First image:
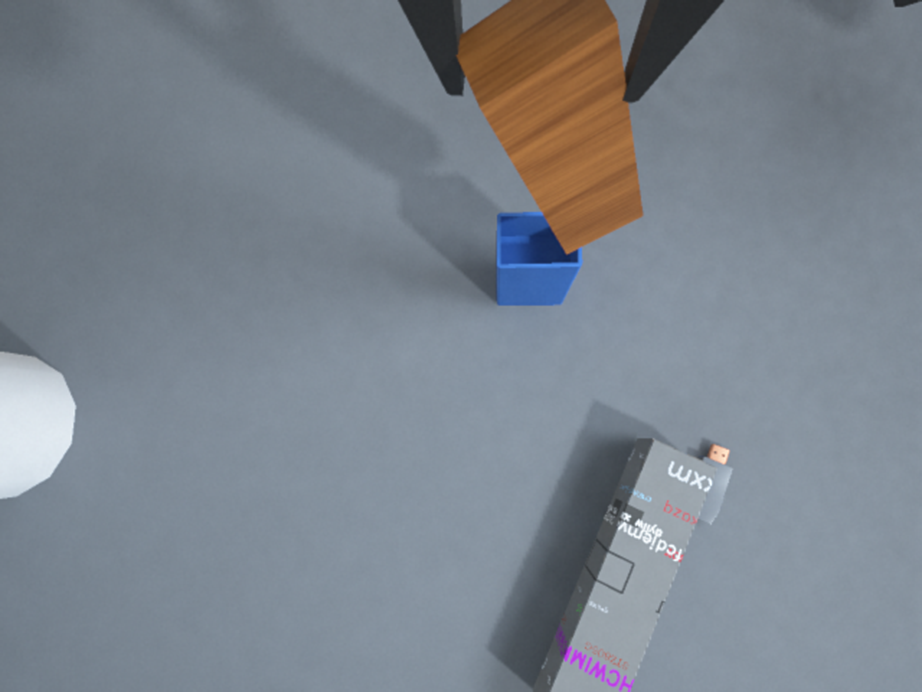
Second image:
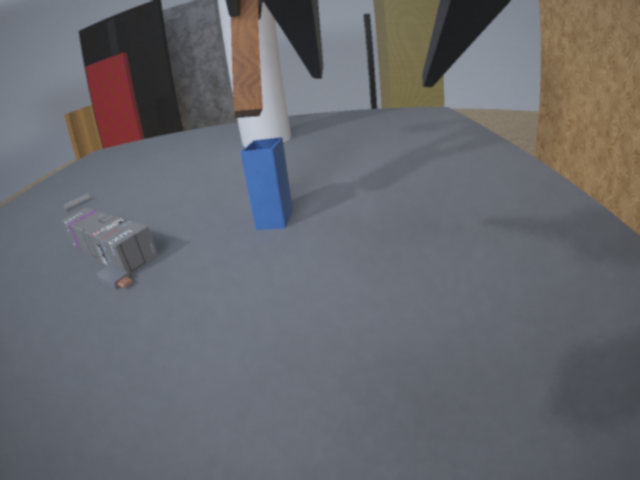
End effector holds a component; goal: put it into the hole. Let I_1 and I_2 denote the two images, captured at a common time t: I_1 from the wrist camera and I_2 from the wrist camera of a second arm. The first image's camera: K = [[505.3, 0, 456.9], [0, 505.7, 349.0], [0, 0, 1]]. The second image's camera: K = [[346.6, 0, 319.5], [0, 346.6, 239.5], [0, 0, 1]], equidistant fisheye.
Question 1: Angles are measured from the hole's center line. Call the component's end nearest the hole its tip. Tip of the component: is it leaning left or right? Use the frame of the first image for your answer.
Right.
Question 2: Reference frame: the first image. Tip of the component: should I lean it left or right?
Left.
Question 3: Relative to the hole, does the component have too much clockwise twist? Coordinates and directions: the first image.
No.
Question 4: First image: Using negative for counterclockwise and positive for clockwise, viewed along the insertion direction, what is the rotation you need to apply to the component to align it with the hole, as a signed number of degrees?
+21°
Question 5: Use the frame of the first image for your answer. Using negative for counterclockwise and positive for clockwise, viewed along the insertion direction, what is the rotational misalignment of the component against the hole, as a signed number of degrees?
-21°
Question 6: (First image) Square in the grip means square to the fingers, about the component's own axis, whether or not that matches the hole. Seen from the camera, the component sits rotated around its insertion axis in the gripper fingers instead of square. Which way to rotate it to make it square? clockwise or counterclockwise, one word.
clockwise
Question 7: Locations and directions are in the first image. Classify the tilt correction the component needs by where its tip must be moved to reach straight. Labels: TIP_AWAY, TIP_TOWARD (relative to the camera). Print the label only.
TIP_TOWARD
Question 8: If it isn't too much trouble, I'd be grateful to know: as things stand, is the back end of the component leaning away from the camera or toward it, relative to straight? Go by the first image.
Toward
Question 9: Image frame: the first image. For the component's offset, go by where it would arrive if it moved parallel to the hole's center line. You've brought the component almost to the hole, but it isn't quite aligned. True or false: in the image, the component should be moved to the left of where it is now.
True
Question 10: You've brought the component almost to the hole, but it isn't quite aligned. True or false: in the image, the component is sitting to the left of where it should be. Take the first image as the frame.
False
